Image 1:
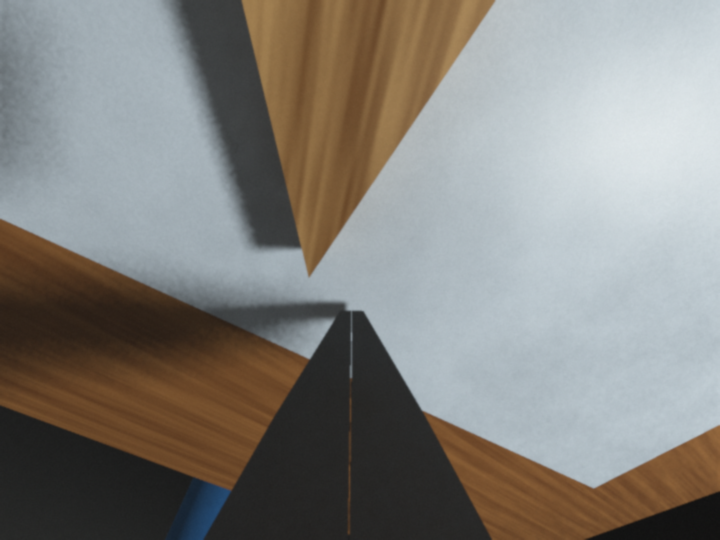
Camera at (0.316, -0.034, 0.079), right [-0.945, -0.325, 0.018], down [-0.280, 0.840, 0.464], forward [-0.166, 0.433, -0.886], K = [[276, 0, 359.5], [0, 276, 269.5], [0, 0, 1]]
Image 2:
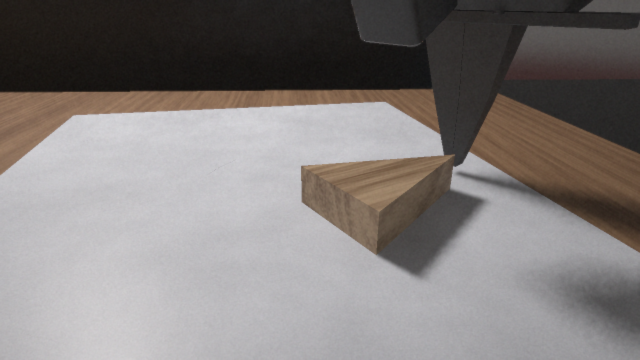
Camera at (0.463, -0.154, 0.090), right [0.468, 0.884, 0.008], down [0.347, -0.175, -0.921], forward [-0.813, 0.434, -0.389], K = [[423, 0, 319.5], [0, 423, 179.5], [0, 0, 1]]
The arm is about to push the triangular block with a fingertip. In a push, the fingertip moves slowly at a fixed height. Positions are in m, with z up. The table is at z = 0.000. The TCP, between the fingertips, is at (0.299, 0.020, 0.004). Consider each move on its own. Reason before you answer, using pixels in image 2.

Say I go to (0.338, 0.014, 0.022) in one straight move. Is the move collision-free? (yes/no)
Path of the gripper's tip: (453, 164) to (508, 157)
Height above the table: 0.004 m to 0.022 m
Nothing is in the way.
Answer: yes

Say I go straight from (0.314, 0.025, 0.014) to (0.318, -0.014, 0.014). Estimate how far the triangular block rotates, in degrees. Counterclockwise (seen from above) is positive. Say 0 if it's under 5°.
Center of mass: (379, 193)
Path: (482, 155) to (431, 169)
The line of the push goes through the center of mass.
That leaves almost no lever to turn it.
Answer: 0

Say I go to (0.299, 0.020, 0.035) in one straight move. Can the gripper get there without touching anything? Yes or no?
Path of the gripper's tip: (453, 164) to (461, 112)
Height above the table: 0.004 m to 0.035 m
Nothing is in the way.
Answer: Yes

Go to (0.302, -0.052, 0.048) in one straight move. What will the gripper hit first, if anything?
Path of the gripper's tip: (453, 164) to (352, 101)
Height above the table: 0.004 m to 0.048 m
Nothing is in the way.
Answer: Nothing

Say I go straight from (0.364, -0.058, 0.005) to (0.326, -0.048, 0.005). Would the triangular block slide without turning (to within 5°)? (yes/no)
Center of mass: (379, 193)
Path: (422, 252) to (385, 206)
Looking along the push, its line passes 0.001 m right of the center of mass.
The fingertip meets that side 41° from head-on, so it slides along it, and the force ends up left of the center of mass.
That turns it clockwise.
Answer: no

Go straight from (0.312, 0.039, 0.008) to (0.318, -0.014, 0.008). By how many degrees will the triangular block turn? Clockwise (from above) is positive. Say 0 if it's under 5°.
Center of mass: (379, 193)
Path: (497, 160) to (430, 180)
The line of the push goes through the center of mass.
That leaves almost no lever to turn it.
Answer: 0
